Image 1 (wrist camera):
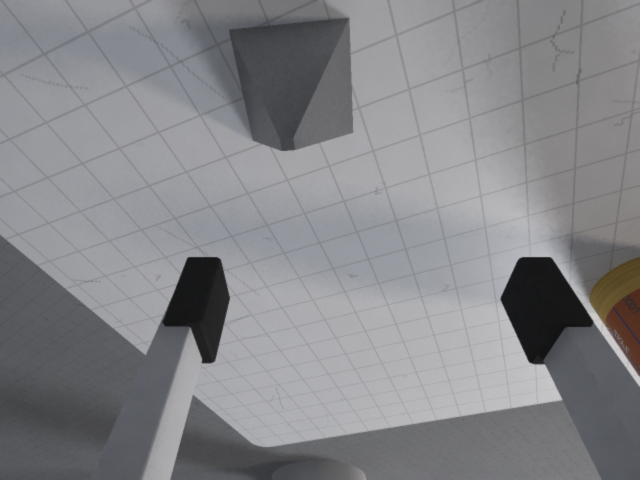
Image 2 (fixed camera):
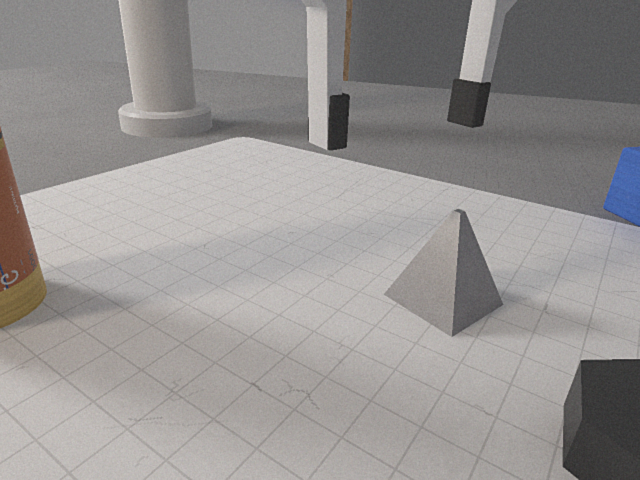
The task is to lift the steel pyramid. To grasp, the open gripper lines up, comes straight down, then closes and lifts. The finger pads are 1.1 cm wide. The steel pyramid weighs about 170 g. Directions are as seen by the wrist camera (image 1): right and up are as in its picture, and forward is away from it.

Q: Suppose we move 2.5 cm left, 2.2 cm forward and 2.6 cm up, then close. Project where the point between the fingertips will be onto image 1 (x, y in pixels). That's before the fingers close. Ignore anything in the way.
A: (268, 179)

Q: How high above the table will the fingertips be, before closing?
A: 3.9 cm

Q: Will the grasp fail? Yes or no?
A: Yes

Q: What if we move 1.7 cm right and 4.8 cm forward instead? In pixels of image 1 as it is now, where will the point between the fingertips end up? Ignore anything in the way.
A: (398, 264)

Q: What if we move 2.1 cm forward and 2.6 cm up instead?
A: (357, 178)

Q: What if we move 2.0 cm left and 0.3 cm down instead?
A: (277, 292)

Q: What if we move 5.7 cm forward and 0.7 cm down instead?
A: (348, 282)

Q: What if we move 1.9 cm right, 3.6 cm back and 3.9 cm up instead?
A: (544, 7)

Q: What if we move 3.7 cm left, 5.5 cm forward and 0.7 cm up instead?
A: (248, 245)
